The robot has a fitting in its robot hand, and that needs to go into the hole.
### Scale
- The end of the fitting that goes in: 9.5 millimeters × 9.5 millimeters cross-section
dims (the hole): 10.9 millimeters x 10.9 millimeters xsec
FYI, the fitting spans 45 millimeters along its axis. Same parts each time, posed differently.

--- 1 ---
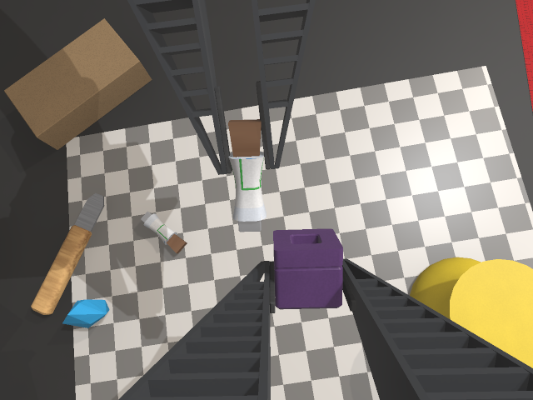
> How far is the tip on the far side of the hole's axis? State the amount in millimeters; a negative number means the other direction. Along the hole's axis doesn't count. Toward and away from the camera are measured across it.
+15.2

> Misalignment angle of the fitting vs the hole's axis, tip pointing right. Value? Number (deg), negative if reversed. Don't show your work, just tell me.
0

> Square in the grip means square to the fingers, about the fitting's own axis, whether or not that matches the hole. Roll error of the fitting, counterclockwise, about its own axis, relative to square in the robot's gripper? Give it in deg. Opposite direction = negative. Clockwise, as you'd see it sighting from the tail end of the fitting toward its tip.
-1

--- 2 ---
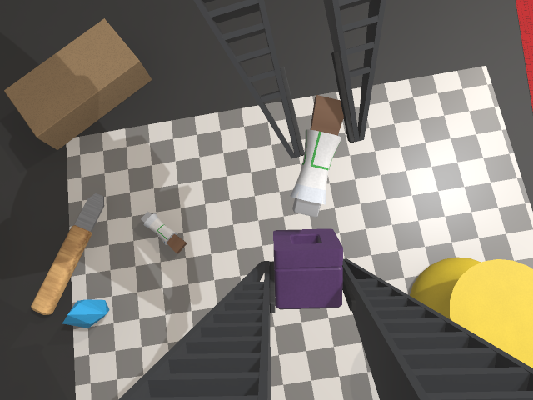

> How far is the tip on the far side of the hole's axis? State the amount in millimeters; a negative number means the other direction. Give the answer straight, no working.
+5.2

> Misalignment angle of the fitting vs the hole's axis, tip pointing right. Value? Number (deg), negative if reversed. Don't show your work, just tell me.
-14

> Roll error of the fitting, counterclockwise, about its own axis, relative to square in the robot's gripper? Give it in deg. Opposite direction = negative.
+4

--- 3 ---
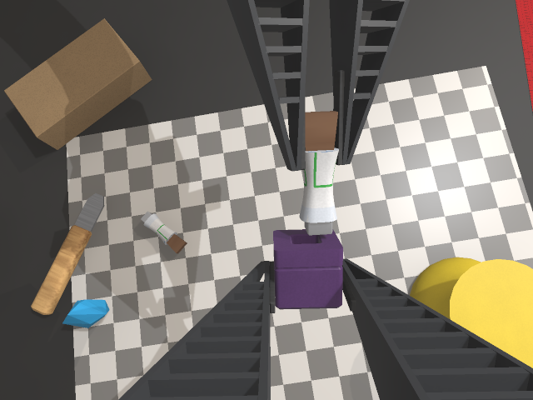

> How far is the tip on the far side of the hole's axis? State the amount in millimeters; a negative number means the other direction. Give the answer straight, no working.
+2.3

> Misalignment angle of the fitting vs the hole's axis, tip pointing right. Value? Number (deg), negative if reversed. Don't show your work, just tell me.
0

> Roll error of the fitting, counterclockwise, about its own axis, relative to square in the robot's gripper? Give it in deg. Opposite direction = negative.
-18

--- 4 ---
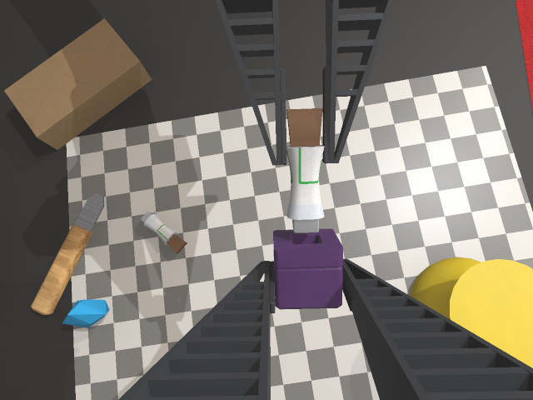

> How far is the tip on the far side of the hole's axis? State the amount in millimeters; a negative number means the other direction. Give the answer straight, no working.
0.0

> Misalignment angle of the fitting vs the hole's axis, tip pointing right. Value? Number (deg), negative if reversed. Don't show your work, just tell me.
0

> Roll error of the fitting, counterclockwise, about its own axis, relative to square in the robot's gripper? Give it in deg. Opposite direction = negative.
0
